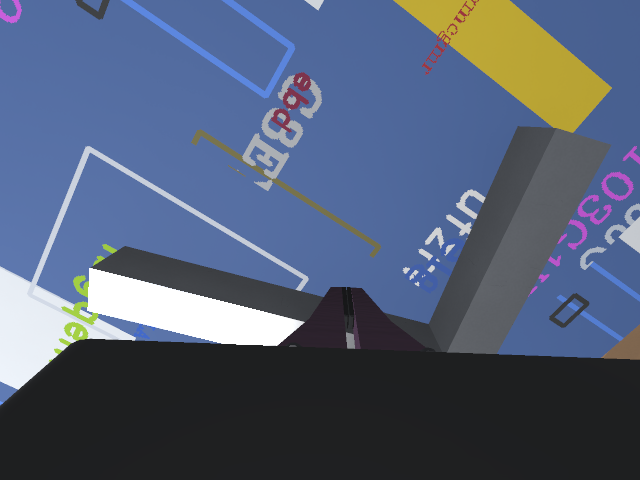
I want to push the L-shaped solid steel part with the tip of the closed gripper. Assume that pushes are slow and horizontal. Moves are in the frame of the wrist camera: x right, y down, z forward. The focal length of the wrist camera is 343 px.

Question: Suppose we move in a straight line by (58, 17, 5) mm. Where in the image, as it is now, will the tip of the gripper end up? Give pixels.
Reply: (473, 329)

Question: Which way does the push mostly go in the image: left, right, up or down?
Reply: right

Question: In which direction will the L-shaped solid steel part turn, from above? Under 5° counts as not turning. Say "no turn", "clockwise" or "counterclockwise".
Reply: no turn

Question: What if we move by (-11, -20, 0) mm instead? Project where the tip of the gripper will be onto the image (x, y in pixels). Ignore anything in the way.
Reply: (319, 245)

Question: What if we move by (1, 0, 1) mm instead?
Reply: (347, 292)
